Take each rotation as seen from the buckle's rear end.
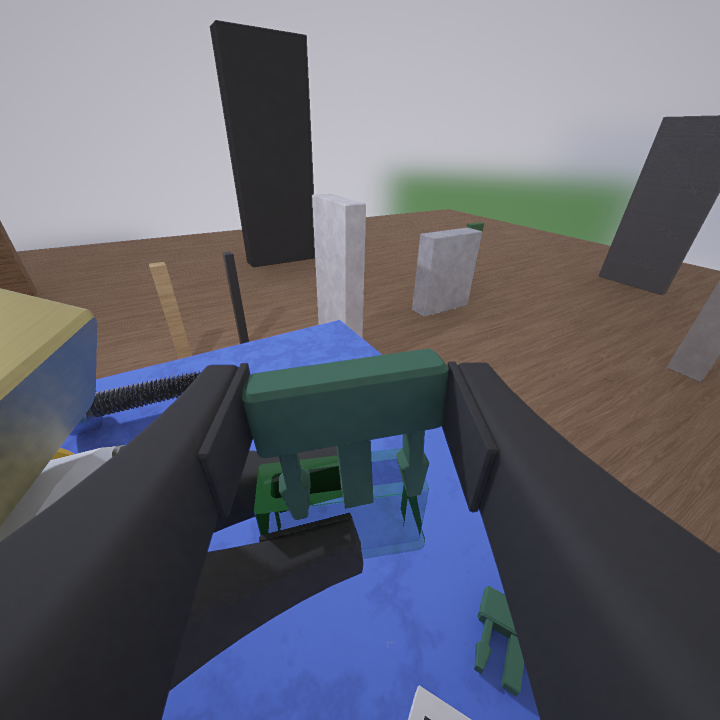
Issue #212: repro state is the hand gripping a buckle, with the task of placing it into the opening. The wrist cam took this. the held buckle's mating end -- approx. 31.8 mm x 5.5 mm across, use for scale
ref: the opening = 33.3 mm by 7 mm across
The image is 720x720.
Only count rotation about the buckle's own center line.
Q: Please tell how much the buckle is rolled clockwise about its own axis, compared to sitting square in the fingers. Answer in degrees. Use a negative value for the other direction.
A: -9

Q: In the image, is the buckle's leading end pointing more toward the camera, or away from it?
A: Away
